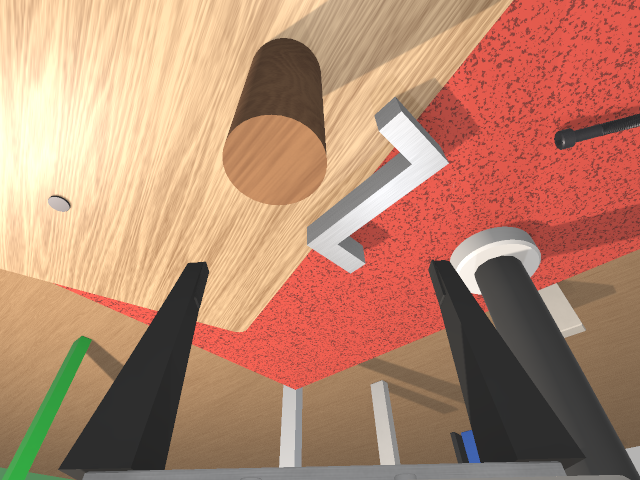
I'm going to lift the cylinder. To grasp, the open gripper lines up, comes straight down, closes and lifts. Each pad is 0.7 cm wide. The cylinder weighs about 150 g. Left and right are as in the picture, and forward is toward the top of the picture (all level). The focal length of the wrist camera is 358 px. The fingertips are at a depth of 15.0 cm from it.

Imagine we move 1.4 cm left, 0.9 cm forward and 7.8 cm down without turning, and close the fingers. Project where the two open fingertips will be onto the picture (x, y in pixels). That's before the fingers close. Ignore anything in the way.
[206, 149] and [373, 149]

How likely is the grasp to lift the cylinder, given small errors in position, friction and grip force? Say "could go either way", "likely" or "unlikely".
likely

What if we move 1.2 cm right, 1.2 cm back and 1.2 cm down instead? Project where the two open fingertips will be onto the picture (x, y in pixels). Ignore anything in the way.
[245, 263] and [444, 261]
